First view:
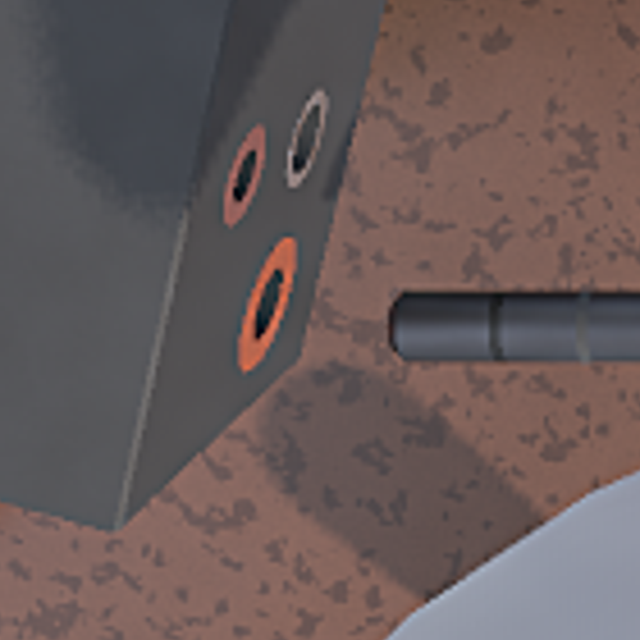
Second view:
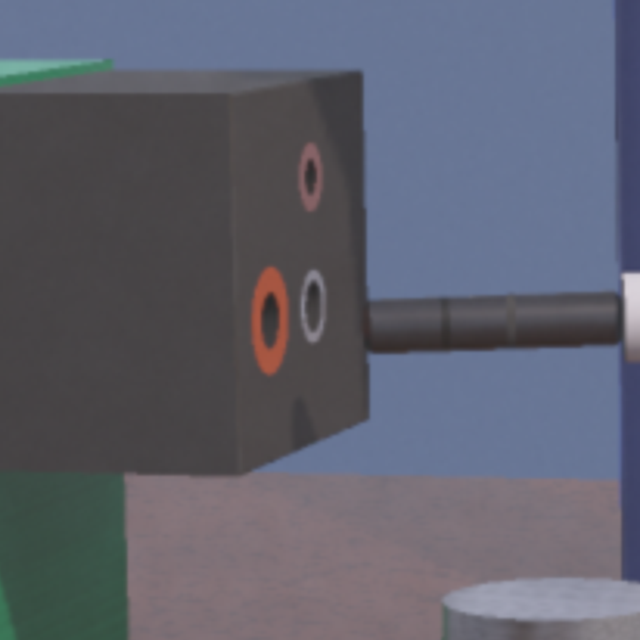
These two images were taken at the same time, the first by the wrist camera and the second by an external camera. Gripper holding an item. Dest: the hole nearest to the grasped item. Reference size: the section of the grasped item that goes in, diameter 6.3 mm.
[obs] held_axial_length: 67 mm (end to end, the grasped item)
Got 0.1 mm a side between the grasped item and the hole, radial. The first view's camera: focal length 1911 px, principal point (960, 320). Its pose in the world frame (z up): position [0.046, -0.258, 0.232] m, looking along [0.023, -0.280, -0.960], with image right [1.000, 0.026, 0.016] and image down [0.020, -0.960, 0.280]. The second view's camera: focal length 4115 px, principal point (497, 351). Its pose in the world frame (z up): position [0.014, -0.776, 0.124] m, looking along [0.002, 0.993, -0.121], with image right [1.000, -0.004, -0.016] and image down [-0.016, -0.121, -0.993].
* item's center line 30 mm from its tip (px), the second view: (623, 318)
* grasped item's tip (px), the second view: (362, 327)
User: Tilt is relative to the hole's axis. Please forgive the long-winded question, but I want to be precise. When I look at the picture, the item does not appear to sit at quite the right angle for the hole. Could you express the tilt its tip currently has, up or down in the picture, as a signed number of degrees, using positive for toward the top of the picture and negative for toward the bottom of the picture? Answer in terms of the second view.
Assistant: -3°
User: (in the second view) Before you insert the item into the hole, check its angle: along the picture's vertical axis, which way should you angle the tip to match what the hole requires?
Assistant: Up
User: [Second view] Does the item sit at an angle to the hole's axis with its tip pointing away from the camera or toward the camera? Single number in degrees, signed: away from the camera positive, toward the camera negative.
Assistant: -18
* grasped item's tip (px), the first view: (394, 326)
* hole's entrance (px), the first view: (267, 303)
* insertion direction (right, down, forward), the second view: [-0.96, -0.02, 0.28]
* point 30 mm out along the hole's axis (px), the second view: (520, 325)
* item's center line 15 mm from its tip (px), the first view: (565, 326)
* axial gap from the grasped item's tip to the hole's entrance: 10.8 mm
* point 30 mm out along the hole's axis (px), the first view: (601, 403)
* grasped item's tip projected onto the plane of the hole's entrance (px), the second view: (273, 325)
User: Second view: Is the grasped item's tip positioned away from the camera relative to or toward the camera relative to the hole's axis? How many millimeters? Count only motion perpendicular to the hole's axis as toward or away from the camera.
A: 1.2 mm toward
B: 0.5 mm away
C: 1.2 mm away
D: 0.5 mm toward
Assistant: C
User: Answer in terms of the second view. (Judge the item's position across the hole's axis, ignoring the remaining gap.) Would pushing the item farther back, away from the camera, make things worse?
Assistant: Yes
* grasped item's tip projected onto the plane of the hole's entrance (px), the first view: (273, 290)
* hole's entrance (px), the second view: (270, 320)
